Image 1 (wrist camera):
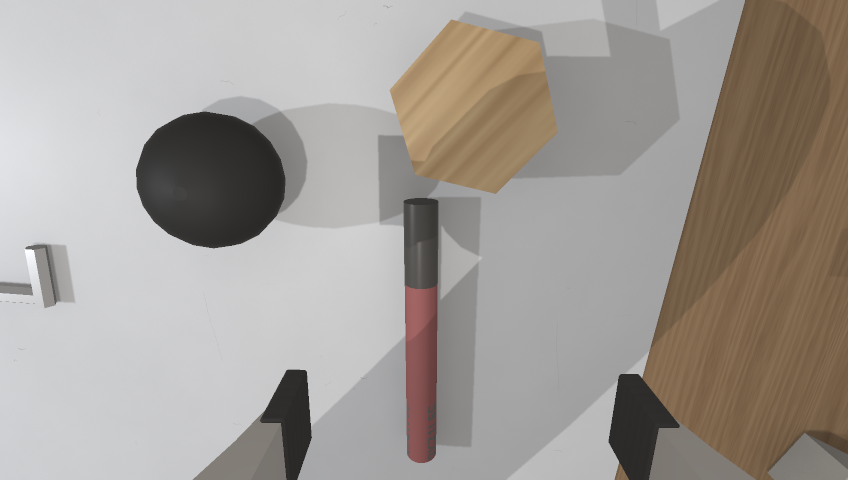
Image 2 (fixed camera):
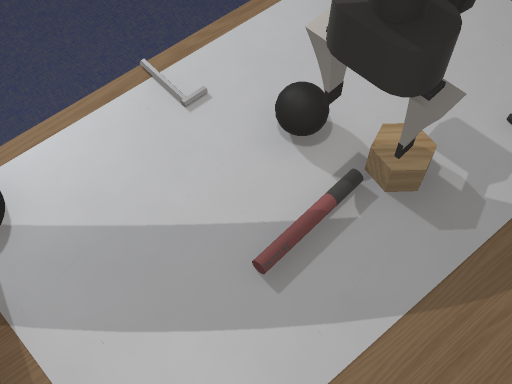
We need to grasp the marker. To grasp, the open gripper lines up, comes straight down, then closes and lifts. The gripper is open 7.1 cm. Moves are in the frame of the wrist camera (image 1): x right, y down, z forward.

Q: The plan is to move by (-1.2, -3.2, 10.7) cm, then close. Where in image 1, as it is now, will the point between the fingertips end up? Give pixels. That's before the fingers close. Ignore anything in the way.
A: (417, 254)

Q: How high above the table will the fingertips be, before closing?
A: 0.8 cm

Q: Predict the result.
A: It's held firmly, and lifts cleanly.

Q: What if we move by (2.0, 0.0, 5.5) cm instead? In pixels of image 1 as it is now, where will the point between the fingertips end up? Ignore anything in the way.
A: (504, 349)

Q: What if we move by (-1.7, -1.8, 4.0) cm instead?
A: (397, 303)

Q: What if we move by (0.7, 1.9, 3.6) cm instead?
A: (473, 422)

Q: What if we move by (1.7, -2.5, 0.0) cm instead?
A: (534, 300)

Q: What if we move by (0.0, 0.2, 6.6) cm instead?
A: (446, 345)

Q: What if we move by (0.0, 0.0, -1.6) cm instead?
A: (467, 436)

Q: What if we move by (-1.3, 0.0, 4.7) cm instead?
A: (411, 354)

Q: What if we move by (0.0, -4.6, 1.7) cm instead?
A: (455, 213)
